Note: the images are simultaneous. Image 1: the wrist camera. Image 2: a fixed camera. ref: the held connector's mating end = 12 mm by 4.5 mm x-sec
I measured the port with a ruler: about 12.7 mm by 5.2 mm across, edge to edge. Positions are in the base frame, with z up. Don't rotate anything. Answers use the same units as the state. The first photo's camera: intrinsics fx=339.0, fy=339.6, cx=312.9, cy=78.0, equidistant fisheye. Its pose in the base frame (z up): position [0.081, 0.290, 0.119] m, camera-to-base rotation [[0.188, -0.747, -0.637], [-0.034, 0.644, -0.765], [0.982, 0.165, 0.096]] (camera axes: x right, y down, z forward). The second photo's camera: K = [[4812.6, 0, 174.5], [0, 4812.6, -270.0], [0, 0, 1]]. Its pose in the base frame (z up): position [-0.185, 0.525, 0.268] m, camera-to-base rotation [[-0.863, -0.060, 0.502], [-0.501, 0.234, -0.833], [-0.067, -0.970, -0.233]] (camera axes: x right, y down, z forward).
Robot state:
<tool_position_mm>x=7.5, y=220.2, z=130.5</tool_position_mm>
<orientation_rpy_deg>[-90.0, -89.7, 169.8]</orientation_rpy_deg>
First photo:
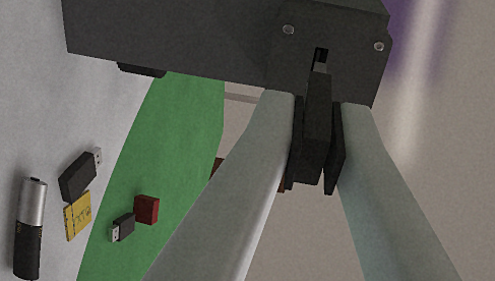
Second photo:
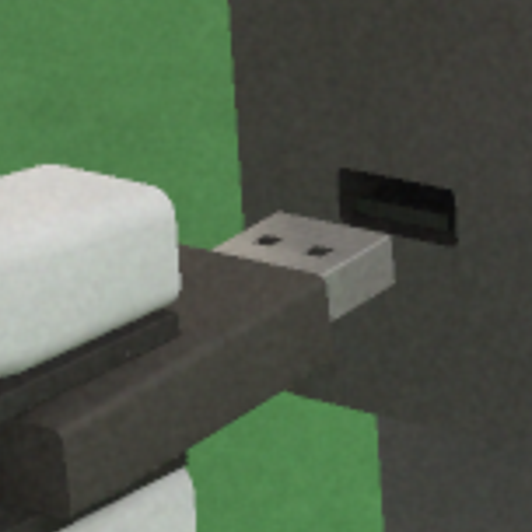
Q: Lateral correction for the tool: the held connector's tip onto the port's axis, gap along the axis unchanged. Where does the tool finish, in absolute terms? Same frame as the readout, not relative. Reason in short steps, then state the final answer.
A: Now at x=7.5, y=220.2, z=130.5
Move by x=1.0, y=-0.2, z=0.4
x: 7.5 + 1.0 = 8.5
y: 220.2 - 0.2 = 220.0
z: 130.5 + 0.4 = 130.9
=> x=8.5, y=220.0, z=130.9
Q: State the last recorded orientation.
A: [-90.0, -89.7, 169.8]
